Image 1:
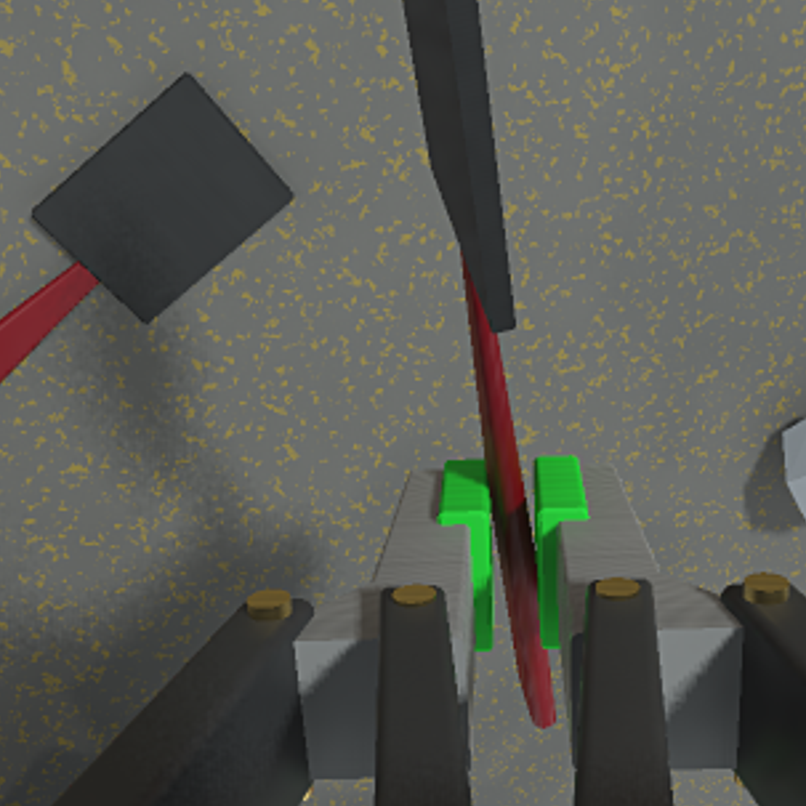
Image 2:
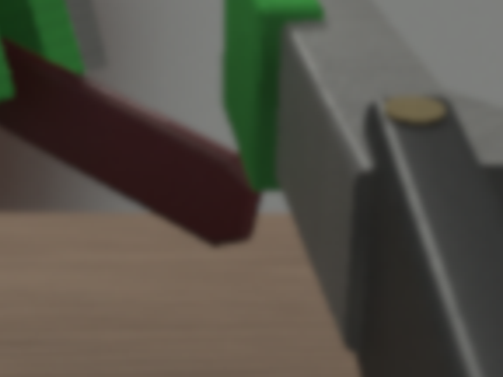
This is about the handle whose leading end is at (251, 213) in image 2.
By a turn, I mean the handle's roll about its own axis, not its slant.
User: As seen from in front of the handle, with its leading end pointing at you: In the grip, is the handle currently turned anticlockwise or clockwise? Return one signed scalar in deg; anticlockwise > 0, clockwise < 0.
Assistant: -13
